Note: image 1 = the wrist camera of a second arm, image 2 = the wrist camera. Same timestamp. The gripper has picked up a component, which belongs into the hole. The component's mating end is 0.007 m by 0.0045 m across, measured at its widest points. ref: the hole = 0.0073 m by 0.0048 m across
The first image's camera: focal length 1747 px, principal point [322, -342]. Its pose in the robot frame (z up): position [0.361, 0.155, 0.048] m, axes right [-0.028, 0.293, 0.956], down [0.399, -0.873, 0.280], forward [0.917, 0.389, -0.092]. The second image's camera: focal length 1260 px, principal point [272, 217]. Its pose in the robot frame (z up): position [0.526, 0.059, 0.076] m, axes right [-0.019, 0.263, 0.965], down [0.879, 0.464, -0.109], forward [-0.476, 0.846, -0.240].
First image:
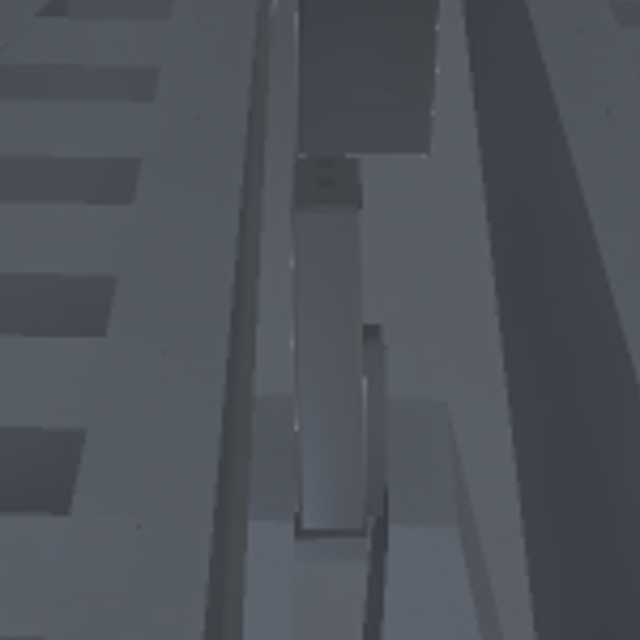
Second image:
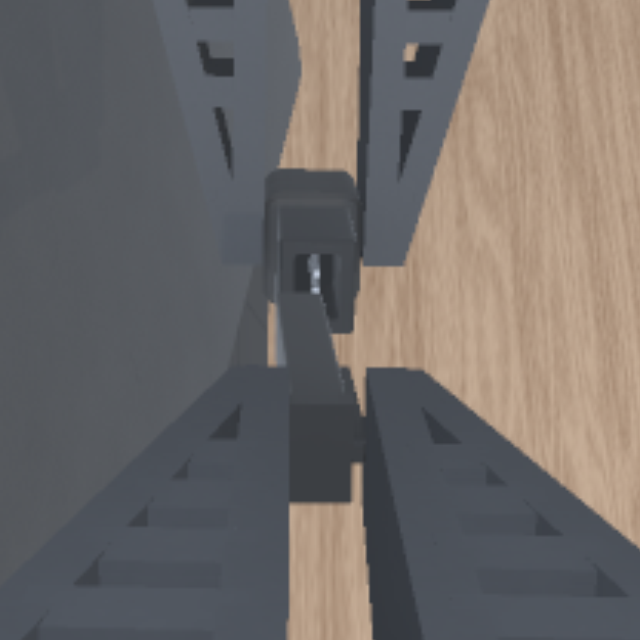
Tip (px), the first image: [325, 172]
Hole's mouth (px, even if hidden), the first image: [362, 107]
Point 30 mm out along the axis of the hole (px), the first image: [350, 480]
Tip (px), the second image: [298, 324]
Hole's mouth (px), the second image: [317, 287]
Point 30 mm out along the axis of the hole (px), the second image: [333, 411]
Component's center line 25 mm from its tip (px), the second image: [317, 436]
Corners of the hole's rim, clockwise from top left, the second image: [294, 253], [341, 254], [339, 320], [293, 320]
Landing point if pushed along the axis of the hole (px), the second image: [296, 302]
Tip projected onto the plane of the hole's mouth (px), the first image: [327, 90]
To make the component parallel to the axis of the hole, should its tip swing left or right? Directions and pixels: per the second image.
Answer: Right
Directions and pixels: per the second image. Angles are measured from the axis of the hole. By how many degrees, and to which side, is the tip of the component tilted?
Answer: 2° to the left
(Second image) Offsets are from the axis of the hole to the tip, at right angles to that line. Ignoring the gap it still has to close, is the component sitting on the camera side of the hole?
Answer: No
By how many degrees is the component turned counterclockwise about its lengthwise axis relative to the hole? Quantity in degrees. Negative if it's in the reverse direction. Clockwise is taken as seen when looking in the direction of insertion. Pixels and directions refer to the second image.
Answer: 0
